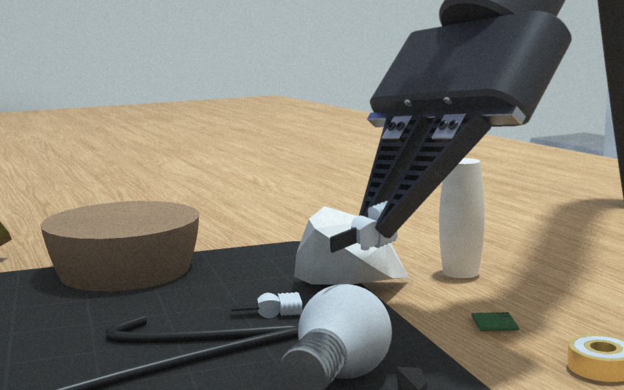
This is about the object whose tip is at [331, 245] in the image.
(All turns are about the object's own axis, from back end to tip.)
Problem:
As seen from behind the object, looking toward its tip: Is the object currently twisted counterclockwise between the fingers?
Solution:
yes
